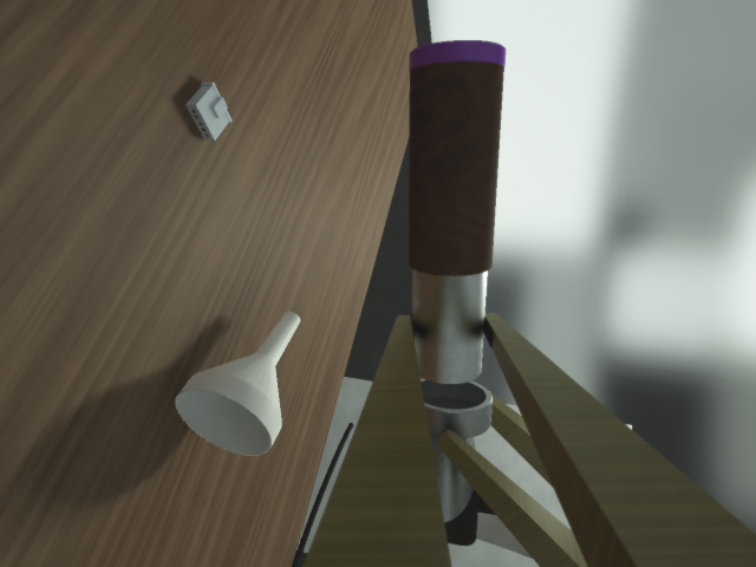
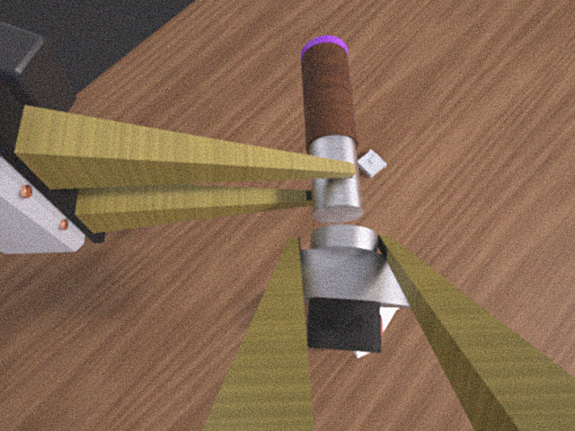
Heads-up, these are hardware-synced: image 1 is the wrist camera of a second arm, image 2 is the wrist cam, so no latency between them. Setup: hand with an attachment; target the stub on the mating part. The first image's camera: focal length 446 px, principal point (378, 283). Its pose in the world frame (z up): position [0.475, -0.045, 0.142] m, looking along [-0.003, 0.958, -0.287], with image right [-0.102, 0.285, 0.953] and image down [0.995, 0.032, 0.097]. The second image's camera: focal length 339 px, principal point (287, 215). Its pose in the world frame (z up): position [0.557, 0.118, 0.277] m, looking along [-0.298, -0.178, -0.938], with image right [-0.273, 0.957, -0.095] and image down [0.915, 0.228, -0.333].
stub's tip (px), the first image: (446, 366)
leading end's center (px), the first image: (449, 392)
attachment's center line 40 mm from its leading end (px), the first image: (444, 492)
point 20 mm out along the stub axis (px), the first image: (444, 416)
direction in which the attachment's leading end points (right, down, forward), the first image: [0.02, -0.98, -0.19]
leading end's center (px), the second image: (343, 235)
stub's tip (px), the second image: (337, 214)
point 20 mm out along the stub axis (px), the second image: (341, 255)
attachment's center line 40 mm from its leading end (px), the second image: (342, 326)
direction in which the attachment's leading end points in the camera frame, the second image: [0.07, -0.93, 0.35]
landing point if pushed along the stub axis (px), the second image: (341, 213)
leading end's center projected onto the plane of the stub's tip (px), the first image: (450, 365)

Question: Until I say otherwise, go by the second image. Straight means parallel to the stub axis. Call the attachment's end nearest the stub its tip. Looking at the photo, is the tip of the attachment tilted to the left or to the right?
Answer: To the right.

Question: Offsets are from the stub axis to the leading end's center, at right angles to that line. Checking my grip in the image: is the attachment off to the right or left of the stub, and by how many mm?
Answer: Right, 1.7 mm

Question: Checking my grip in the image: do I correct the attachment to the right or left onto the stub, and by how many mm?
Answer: Left, 1.7 mm

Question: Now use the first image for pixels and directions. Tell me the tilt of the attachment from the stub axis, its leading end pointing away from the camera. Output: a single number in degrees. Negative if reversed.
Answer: 5.8

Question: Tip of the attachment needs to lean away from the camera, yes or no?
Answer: No
